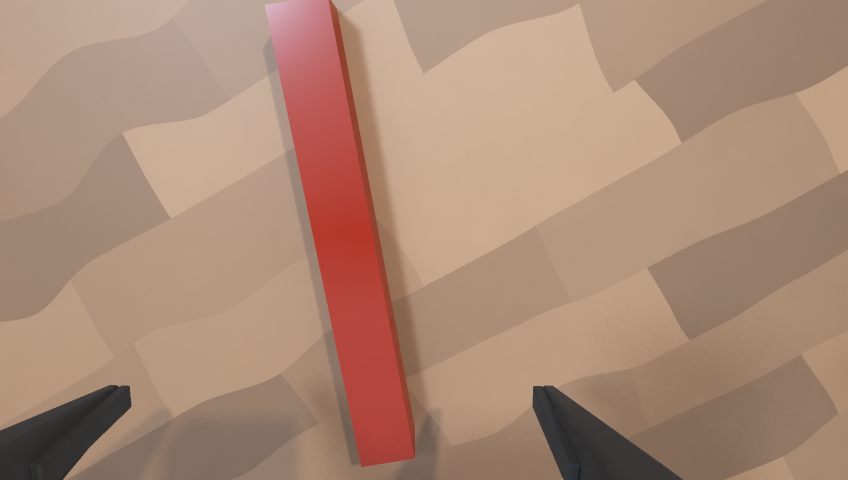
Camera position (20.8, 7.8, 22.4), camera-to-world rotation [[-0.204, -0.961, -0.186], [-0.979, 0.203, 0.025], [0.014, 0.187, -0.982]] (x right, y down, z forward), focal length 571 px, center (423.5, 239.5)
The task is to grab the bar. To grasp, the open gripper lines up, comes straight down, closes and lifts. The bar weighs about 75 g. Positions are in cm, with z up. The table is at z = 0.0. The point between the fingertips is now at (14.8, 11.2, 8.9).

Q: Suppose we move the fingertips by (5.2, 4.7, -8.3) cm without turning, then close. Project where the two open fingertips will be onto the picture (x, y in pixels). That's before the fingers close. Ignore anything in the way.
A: (78, 195) and (344, 196)

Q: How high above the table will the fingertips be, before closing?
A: 0.6 cm

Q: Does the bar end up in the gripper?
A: No.

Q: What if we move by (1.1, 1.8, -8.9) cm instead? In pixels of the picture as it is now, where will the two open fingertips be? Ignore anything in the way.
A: (188, 278) and (440, 279)

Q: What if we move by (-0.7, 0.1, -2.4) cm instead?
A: (175, 382) and (517, 382)
